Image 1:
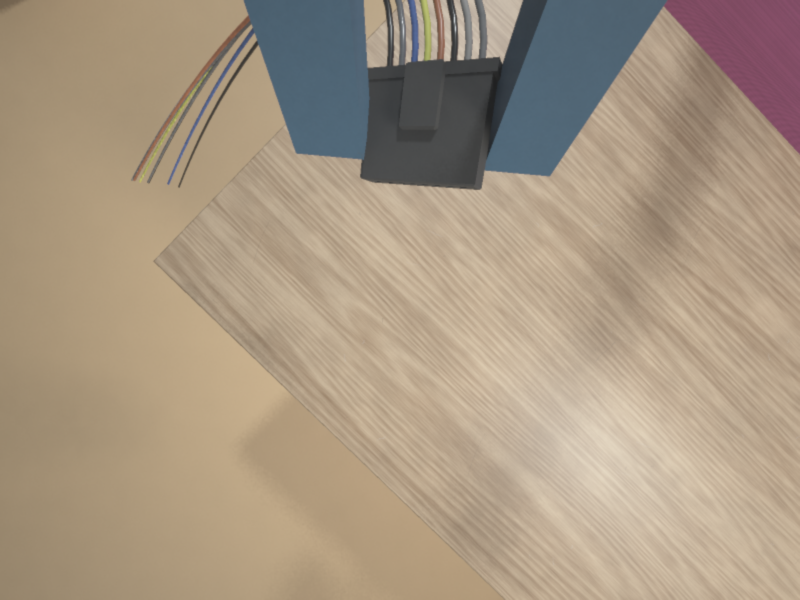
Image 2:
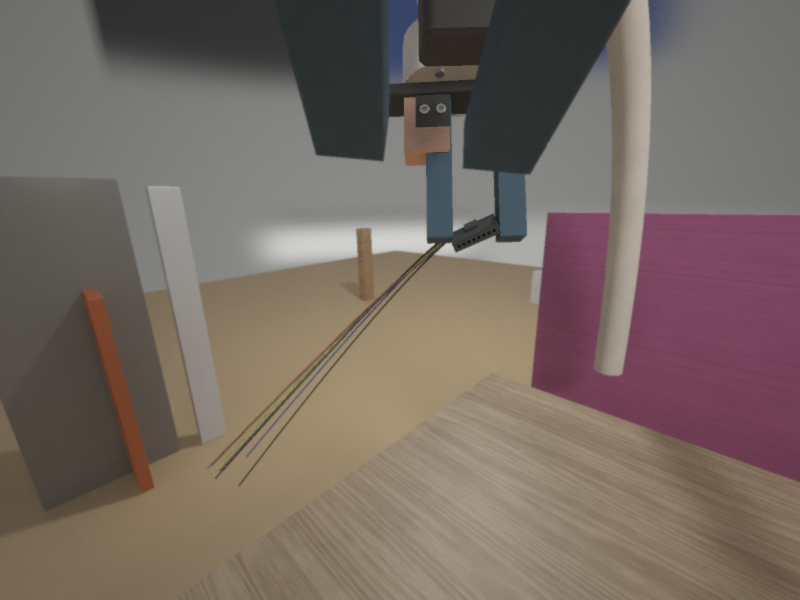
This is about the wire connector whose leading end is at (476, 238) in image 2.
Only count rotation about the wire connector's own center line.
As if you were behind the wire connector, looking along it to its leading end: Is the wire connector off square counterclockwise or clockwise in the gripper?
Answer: Clockwise
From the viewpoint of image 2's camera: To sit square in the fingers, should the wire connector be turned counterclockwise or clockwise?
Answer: Clockwise
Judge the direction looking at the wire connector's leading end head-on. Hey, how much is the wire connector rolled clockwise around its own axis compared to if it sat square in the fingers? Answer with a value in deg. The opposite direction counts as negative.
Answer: -25
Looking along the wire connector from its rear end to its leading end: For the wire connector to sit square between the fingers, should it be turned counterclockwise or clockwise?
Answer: Counterclockwise
